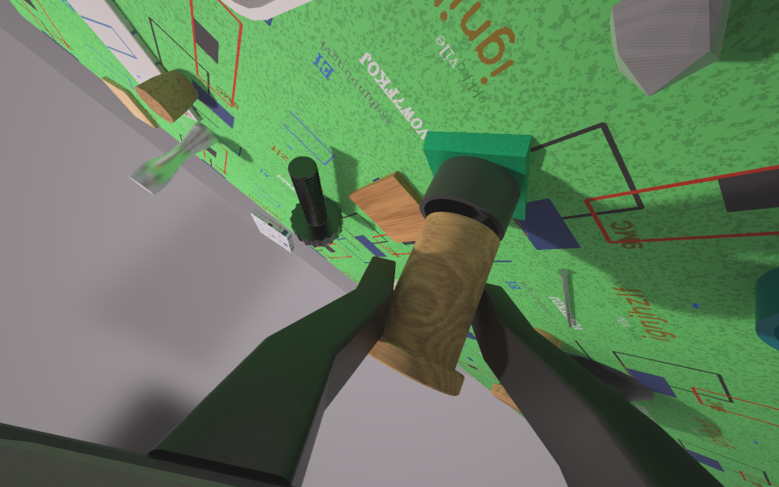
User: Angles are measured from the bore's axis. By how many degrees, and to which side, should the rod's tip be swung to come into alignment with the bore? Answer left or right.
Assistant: 2 degrees, right

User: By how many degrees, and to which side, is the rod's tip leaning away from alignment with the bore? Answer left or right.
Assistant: 2 degrees, left

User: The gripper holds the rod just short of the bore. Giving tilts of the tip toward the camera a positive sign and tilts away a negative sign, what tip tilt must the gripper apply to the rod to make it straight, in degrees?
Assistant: -2°

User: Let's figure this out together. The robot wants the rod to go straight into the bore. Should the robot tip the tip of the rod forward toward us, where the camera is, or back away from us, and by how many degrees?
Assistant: Back away from us, 2 degrees.

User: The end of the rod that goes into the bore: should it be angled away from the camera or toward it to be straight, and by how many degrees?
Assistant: Away from the camera, 2°

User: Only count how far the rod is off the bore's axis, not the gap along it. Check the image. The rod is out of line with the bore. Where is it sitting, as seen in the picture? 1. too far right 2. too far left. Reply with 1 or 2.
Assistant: 1

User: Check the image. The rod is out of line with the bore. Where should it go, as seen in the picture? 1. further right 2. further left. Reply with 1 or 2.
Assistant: 2

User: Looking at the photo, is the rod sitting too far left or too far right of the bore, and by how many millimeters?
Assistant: Too far right, 2.4 mm
